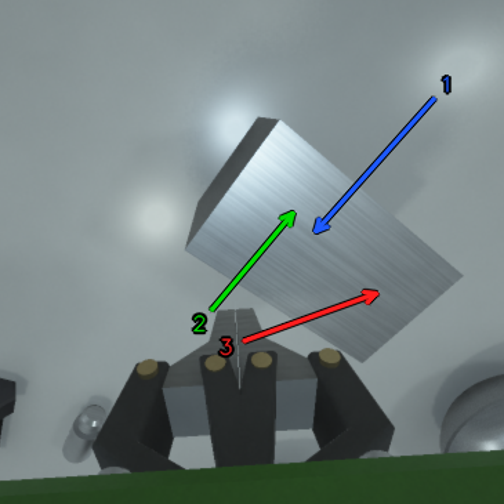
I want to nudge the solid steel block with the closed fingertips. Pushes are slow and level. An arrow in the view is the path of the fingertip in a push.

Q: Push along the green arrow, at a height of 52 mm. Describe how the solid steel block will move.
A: It slides, and turns clockwise by about 40° (seen from above).
